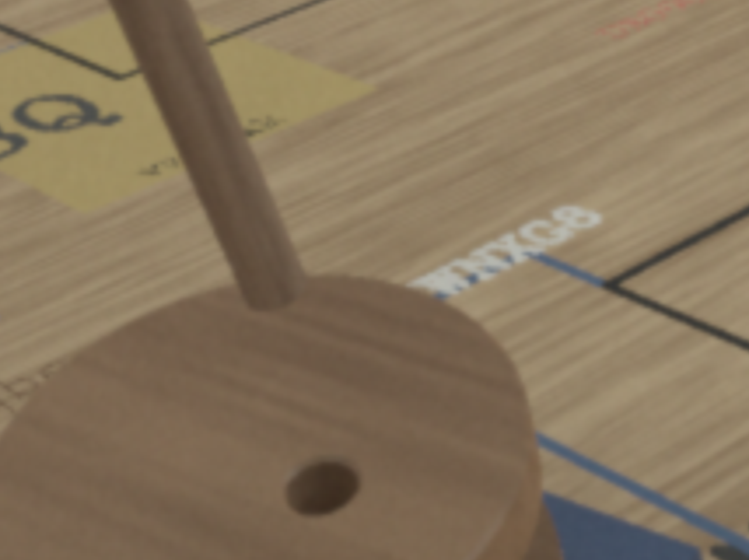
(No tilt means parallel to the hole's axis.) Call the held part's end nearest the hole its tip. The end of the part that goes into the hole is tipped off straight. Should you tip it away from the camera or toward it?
away
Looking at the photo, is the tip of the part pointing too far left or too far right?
It's pointing too far right.
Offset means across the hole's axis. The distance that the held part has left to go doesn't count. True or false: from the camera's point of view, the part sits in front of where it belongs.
False
